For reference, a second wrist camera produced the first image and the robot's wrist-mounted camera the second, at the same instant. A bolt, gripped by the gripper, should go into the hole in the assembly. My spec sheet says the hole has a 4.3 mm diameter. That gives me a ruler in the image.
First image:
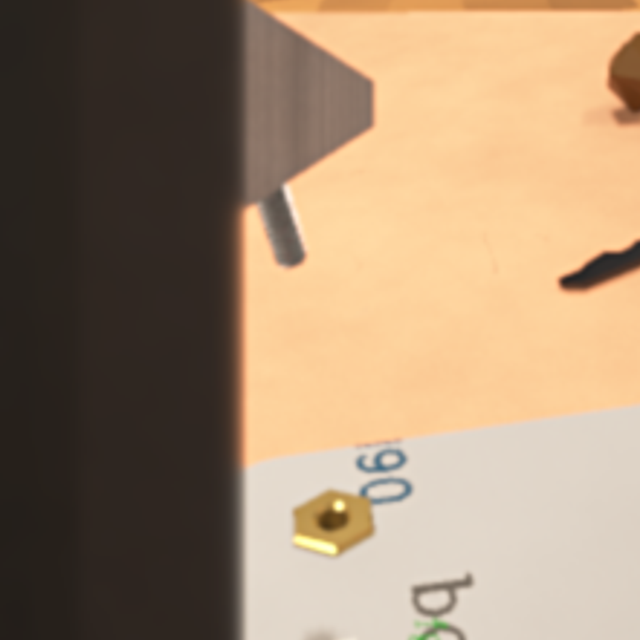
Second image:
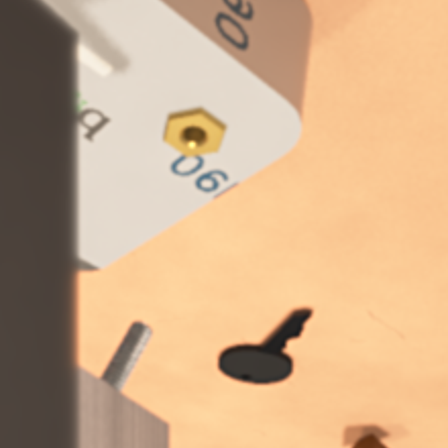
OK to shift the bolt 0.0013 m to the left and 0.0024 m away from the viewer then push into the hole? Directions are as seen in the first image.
No. Swing the bolt's back end 5 degrees to the right and 19 degrees away from the viewer, pivoting on its tip. Then make that move, and push it straight in.

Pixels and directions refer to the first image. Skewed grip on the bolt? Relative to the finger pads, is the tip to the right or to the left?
Left
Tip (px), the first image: [291, 257]
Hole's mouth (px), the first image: [332, 516]
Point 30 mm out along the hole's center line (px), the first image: [292, 317]
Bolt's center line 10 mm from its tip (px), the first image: [271, 197]
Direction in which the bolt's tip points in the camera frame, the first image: [0.24, 0.75, 0.62]
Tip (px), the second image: [141, 329]
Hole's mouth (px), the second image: [193, 136]
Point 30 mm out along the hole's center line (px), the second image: [167, 282]
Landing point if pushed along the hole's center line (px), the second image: [178, 133]
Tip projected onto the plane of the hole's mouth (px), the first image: [344, 527]

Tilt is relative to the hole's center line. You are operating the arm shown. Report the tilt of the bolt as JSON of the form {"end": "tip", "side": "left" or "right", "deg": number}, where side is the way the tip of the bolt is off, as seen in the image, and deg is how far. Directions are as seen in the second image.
{"end": "tip", "side": "right", "deg": 14}

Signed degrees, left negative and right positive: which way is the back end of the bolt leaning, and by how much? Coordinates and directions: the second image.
-14°
